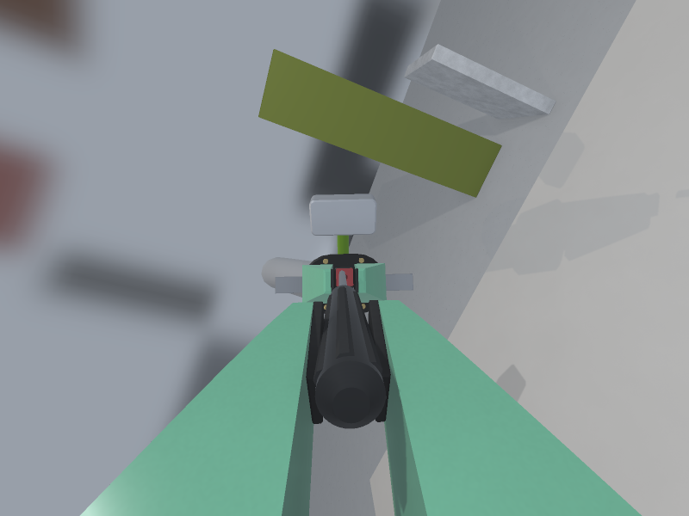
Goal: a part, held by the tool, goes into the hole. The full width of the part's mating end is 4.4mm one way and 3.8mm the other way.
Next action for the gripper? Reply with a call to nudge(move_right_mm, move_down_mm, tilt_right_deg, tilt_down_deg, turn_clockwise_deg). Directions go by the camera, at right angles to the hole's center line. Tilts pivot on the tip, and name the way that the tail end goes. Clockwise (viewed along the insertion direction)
nudge(1.8, 2.1, -1, -11, 0)
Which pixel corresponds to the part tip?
[342, 273]
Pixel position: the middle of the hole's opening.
[344, 277]
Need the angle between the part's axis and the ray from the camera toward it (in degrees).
8°
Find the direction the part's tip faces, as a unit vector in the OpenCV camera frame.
[-0.02, -0.08, 1.00]
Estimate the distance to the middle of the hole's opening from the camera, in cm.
21.2 cm
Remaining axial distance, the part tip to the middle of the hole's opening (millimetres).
Hard to tell when looking along the axis: probably 0 to 19 mm. A side view would settle it.
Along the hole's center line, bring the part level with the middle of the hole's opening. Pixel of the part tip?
[342, 274]
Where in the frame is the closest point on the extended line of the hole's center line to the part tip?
[344, 276]
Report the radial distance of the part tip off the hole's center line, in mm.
2.8 mm
